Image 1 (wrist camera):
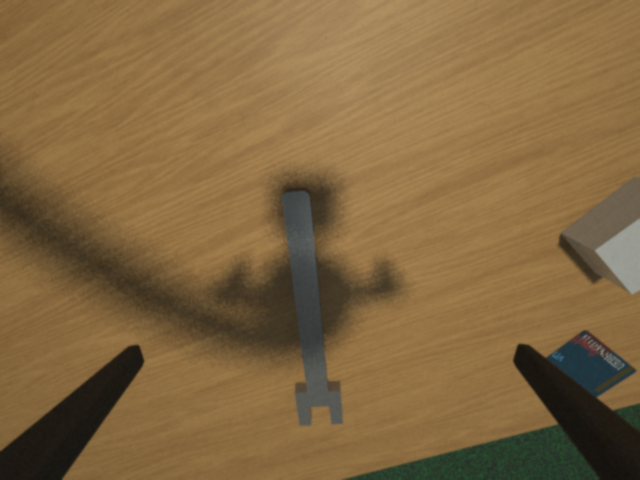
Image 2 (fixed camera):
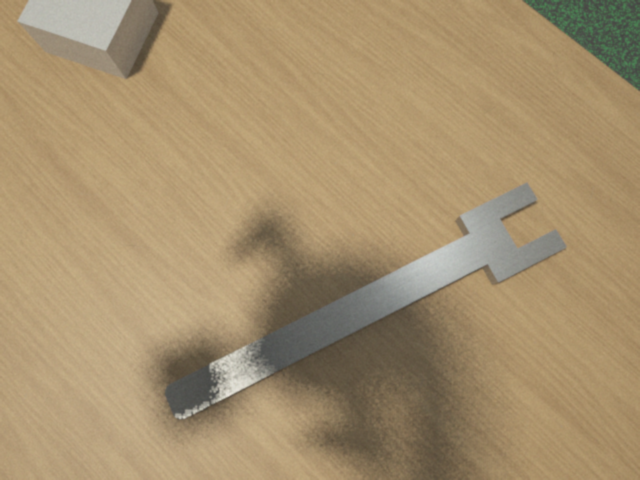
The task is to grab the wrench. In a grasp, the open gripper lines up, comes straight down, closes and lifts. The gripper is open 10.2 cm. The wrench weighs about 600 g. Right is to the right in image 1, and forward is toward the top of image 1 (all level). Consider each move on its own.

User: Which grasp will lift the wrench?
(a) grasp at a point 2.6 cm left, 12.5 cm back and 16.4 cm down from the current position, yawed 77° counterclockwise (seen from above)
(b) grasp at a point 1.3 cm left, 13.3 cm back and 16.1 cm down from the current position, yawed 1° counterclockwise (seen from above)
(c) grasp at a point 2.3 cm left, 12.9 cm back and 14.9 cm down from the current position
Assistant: (b)
